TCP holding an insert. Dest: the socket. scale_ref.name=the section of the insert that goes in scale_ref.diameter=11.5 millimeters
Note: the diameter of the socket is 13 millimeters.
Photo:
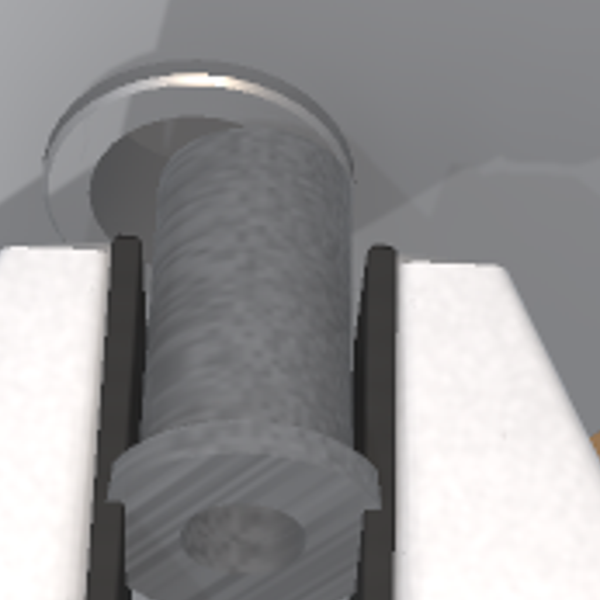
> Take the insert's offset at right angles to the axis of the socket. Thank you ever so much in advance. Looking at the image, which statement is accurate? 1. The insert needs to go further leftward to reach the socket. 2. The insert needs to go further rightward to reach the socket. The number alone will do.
1
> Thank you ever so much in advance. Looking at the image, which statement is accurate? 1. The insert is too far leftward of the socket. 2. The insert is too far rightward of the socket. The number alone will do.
2
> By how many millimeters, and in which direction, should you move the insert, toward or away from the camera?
1 mm away from the camera
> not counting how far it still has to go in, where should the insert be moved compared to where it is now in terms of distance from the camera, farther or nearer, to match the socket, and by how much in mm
farther, 1 mm
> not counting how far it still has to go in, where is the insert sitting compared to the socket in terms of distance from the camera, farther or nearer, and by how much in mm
nearer, 1 mm
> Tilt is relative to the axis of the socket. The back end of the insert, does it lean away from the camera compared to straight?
Yes
